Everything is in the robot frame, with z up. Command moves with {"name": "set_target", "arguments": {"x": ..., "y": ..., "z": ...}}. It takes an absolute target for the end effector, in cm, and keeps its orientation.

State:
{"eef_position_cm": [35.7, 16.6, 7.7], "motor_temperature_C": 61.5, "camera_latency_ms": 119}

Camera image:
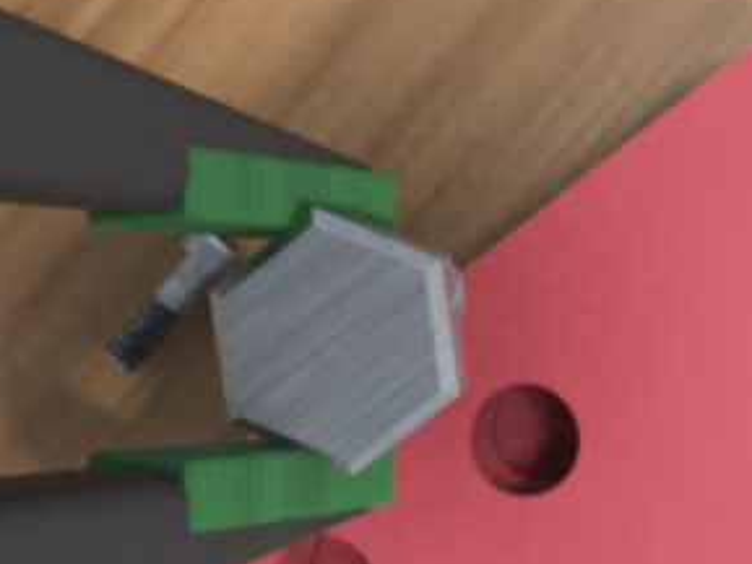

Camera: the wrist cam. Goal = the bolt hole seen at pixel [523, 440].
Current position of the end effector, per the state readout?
[35.7, 16.6, 7.7]
